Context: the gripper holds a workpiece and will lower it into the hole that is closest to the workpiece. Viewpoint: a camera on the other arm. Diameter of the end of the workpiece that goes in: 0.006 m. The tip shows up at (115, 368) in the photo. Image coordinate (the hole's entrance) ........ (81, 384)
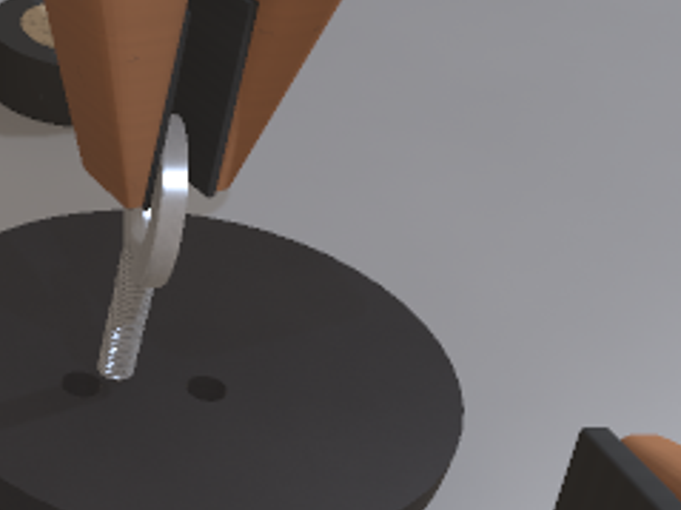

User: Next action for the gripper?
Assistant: Swing the workpiece's back end 2 degrees further from the camera, pivoting on its tip. Move the workpiece 4.9 mm to the left and 1.6 mm nearer to the camera. Then push it straight in.
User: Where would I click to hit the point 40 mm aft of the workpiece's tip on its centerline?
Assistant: (166, 148)
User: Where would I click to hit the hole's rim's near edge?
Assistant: (78, 396)
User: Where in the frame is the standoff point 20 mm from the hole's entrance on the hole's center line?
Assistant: (100, 280)
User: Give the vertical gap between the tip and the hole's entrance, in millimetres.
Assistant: 3.0 mm
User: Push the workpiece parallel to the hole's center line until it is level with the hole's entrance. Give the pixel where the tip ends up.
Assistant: (112, 383)
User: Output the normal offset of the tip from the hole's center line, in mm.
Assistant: 5.1 mm
